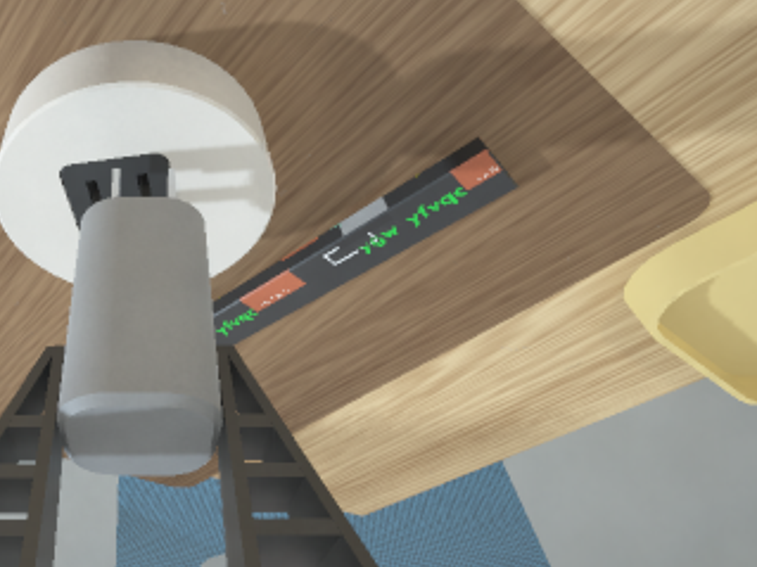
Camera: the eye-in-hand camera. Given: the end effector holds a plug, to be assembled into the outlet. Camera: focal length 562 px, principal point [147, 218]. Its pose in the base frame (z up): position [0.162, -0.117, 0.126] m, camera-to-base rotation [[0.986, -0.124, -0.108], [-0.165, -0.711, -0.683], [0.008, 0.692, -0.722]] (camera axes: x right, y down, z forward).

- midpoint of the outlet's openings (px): [123, 203]
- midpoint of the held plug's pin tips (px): [143, 193]
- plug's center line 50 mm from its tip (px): [140, 384]
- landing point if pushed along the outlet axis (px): [143, 182]
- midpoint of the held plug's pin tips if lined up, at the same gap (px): [122, 214]
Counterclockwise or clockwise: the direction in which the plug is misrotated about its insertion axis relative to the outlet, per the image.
clockwise
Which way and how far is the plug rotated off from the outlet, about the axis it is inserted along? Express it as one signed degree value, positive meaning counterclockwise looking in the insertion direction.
-10°
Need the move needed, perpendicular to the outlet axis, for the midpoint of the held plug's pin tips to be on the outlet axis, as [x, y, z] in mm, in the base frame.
[-6.4, -6.1, 0.0]
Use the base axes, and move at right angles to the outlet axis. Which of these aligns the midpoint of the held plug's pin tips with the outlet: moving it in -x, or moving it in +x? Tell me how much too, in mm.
-x, 6 mm
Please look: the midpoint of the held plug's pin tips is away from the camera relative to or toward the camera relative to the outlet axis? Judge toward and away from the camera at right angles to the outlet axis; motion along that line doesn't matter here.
toward
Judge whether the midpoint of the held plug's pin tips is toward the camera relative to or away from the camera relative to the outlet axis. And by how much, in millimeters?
toward, 7 mm
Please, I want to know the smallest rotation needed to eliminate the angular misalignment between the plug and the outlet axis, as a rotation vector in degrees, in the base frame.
[-2, 1, 0]
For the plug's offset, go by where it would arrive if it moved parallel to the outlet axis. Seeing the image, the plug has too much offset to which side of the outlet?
The right
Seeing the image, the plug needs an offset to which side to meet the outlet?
The left
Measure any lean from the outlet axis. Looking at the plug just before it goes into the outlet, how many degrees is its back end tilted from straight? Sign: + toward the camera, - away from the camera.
-2°
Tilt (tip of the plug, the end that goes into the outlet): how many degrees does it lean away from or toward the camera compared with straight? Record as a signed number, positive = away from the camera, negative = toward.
-2°
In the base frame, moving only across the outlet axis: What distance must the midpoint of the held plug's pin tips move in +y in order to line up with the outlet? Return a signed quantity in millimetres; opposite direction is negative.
-6
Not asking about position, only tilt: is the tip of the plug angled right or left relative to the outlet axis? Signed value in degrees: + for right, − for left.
1
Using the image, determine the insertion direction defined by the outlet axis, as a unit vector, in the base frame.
[0.00, 0.00, -1.00]
